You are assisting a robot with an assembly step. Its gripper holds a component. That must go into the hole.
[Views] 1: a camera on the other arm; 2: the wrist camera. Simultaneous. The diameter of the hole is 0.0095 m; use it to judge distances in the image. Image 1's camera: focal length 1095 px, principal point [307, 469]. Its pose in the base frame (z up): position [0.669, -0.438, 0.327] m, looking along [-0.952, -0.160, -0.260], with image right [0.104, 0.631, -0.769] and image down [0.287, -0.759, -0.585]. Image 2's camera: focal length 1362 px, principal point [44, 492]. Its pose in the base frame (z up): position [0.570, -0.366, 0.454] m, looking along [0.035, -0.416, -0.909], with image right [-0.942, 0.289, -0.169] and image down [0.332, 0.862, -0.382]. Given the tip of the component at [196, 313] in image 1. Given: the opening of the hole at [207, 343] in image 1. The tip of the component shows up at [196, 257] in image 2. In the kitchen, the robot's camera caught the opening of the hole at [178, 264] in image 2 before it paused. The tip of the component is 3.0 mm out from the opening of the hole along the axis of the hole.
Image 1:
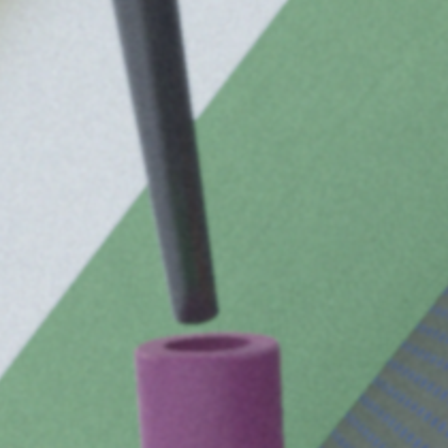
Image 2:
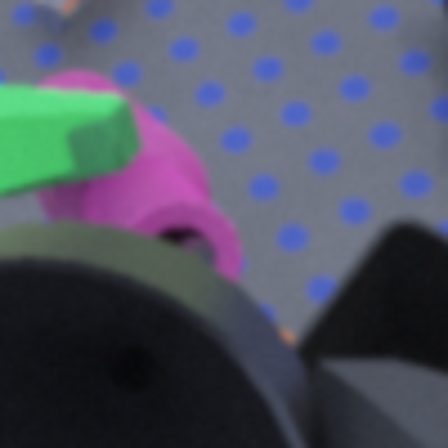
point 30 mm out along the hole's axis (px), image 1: [190, 45]
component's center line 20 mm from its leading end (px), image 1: [166, 132]
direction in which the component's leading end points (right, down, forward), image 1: [0.08, 0.79, 0.60]
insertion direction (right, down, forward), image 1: [0.03, 0.96, 0.29]
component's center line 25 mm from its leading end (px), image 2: [160, 321]
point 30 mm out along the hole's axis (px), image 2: [236, 338]
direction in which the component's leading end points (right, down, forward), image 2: [0.25, -0.41, 0.88]
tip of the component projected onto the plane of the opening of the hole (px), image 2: [191, 251]
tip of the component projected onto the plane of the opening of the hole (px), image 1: [197, 341]

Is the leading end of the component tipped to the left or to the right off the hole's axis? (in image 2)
right

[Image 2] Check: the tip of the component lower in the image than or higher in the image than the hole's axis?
higher

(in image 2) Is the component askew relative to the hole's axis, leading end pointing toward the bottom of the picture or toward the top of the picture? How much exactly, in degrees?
1° up

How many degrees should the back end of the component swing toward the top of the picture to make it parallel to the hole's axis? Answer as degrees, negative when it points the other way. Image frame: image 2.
1

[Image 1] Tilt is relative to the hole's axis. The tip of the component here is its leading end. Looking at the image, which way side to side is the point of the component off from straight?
Right

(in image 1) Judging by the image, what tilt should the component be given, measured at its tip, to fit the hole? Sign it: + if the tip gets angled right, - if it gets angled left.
-5°
